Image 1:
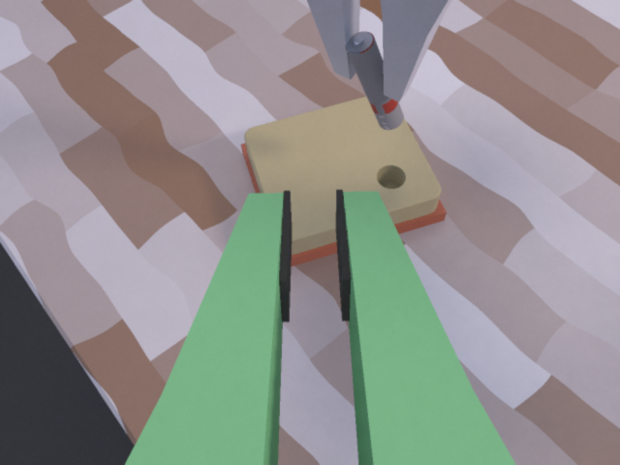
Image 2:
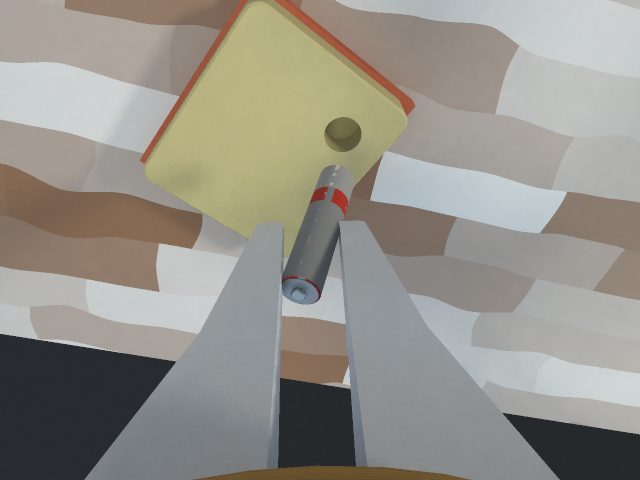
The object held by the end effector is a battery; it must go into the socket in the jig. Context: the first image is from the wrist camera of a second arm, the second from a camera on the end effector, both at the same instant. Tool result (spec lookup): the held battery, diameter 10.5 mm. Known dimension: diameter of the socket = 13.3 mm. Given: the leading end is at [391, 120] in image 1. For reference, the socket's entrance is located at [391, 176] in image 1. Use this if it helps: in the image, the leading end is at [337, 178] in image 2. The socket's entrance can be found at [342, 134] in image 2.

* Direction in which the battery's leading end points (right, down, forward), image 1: [0.36, 0.46, 0.81]
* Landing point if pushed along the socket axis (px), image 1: [385, 171]
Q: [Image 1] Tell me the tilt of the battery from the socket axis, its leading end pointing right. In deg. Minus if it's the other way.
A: 18
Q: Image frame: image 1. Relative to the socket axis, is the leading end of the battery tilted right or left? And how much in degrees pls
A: Right, 18°
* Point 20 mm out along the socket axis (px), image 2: [346, 159]
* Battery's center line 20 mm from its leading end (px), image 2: [322, 224]
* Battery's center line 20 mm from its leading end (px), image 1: [378, 87]
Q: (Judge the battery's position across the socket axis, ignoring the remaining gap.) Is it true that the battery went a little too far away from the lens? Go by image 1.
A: Yes
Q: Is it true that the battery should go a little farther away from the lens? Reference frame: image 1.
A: No
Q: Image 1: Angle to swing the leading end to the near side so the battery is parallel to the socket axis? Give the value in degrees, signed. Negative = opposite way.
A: 4
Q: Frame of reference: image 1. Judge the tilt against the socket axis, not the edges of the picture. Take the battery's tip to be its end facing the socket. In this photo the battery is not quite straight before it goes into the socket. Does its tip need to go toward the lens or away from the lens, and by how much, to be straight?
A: Toward the lens, 4°
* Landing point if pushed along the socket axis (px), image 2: [331, 131]
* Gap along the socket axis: 35.4 mm
